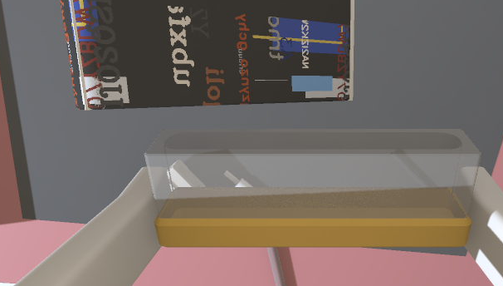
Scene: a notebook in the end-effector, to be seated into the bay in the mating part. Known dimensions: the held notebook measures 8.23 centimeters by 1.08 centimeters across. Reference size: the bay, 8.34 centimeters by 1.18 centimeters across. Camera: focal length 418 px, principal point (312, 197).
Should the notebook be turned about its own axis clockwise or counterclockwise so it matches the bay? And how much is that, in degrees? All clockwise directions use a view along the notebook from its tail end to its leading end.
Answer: clockwise, 37.6°
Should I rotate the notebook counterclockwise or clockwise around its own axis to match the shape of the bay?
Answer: clockwise
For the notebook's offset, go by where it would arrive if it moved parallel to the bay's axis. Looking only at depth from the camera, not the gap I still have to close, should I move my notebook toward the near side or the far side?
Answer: Toward the near side.
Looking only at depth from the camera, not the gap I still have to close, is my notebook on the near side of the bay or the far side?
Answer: It's on the far side.
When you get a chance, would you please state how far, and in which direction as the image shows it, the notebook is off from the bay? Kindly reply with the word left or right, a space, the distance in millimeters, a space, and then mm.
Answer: left 20.9 mm
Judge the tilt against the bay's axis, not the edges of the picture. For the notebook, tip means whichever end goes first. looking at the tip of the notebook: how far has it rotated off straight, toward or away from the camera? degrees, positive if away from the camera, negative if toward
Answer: -16.2°
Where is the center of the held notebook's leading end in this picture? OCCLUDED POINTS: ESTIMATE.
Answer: (237, 103)
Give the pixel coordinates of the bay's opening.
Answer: (312, 140)
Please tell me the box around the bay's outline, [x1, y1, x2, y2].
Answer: [165, 132, 462, 149]
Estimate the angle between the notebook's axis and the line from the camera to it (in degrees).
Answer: 87.8°
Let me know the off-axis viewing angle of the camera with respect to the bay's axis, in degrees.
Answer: 66.6°
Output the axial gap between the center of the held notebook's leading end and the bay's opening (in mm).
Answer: 7.9 mm
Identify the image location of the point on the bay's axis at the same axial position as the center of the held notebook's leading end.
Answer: (312, 113)
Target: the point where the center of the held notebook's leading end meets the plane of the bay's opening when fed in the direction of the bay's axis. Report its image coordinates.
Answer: (239, 129)
